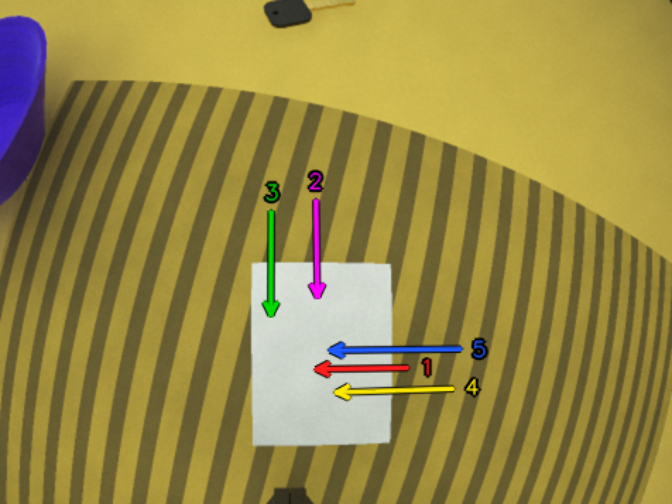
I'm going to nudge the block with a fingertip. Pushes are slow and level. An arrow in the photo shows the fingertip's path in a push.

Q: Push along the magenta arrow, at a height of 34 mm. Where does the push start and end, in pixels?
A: From (315, 200) to (317, 296)

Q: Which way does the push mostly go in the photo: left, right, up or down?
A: down

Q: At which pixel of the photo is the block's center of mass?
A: (315, 351)

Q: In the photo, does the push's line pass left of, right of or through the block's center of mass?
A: Through it

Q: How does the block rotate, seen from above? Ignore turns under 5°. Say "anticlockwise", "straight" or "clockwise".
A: straight
